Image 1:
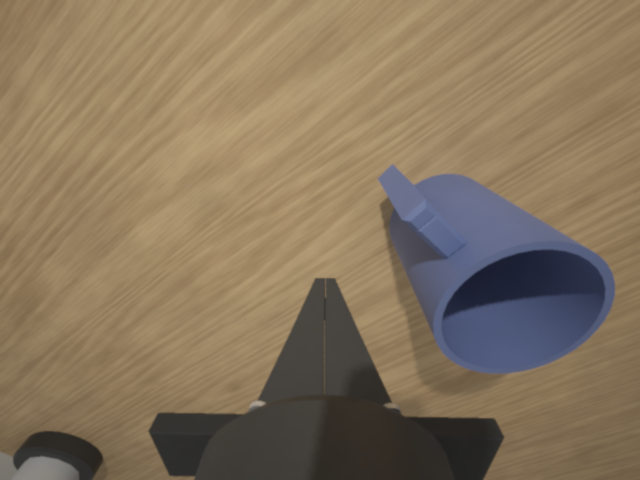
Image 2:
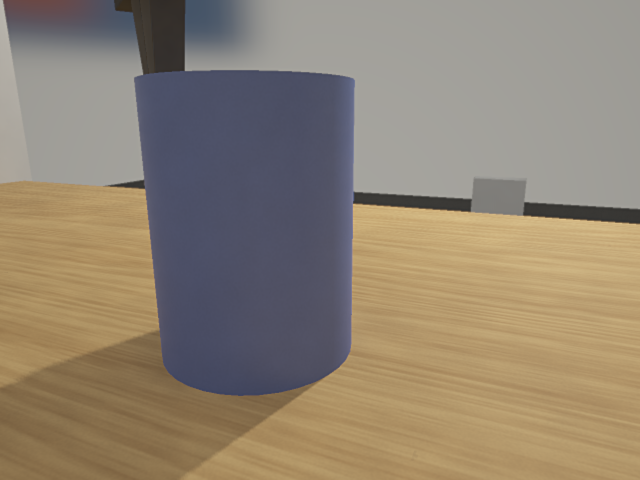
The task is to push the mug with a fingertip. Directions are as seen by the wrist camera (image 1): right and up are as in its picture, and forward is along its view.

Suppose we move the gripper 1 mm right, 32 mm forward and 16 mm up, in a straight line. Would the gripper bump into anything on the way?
No.

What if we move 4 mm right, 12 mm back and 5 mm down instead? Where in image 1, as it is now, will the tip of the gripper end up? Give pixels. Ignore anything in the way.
[333, 299]

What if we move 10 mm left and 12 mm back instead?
[306, 289]
